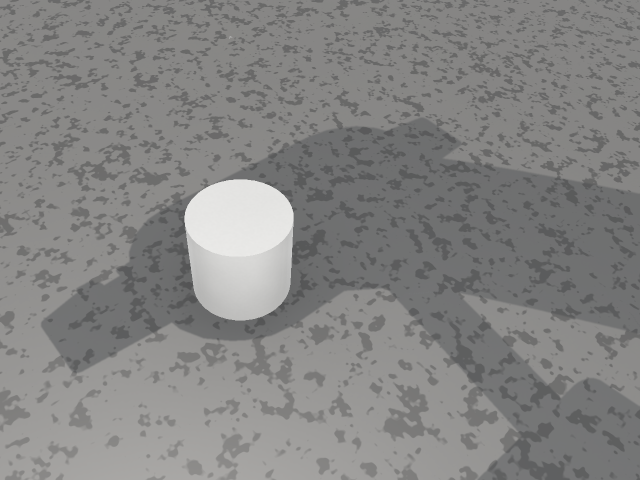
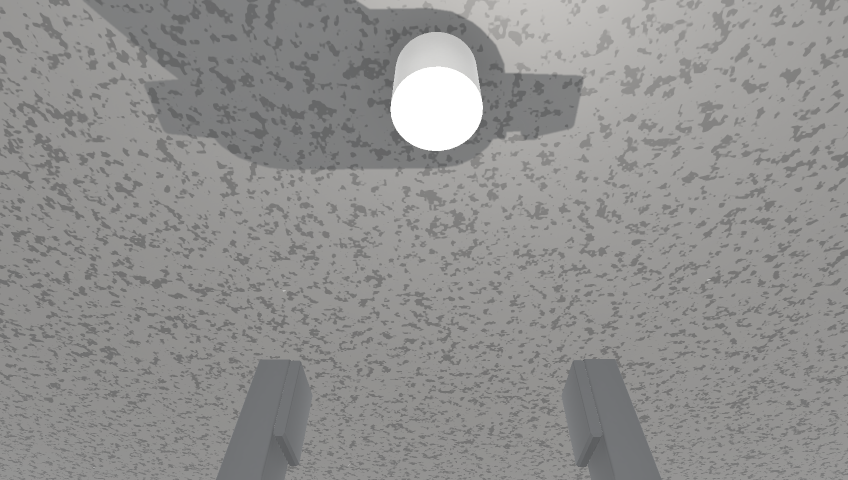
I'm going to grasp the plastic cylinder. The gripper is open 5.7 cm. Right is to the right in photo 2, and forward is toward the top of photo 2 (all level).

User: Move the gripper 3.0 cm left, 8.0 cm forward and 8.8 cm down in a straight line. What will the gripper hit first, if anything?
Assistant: Nothing
